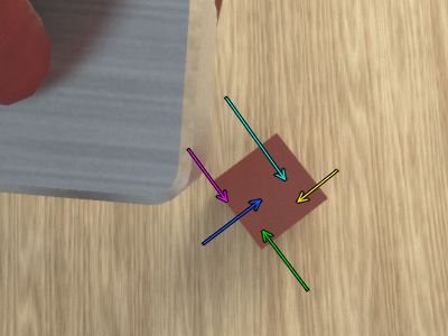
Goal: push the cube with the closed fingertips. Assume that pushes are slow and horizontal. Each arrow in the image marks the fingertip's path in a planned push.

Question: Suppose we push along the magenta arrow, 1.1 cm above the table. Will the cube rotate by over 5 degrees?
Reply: Yes.
